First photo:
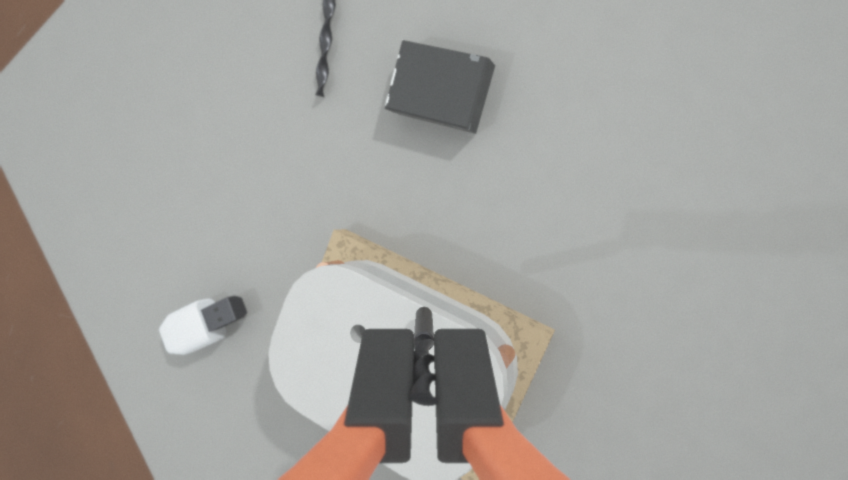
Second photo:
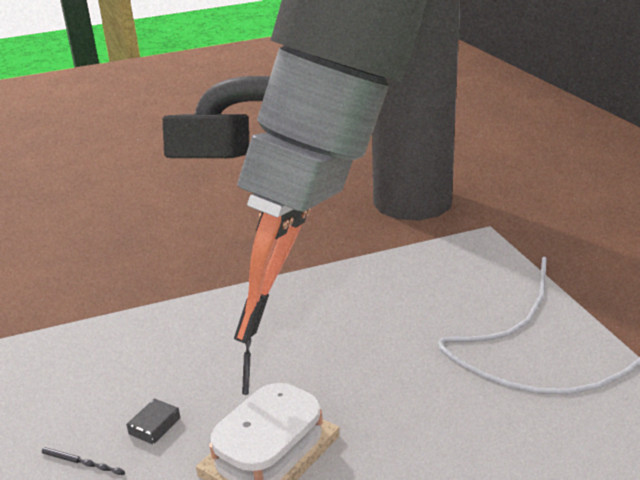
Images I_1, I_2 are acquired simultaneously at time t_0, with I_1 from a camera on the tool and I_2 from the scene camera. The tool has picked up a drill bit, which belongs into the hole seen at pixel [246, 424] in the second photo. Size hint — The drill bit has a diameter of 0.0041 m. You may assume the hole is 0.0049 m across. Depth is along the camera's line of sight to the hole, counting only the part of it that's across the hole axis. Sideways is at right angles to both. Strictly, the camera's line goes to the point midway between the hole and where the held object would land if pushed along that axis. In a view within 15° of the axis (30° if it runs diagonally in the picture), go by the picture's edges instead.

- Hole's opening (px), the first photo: [358, 333]
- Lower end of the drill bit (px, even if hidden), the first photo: [424, 314]
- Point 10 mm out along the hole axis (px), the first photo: [340, 341]
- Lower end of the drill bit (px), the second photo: [245, 394]
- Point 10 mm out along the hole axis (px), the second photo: [244, 411]
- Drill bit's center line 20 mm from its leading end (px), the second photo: [246, 361]
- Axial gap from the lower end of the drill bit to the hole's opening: 4 mm
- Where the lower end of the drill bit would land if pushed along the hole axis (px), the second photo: [246, 399]
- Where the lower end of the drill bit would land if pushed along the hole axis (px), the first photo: [429, 311]
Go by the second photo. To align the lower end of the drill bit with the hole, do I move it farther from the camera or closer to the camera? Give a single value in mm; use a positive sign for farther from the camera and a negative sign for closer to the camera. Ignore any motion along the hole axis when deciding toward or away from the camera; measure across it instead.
-21
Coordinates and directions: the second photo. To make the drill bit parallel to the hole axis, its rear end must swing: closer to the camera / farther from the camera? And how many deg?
17 degrees closer
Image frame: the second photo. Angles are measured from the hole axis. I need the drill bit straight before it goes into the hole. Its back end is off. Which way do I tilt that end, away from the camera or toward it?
Toward the camera.
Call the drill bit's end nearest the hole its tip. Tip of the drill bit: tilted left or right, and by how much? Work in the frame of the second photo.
Left by 9°
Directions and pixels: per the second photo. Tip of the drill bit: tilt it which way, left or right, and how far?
9° to the right
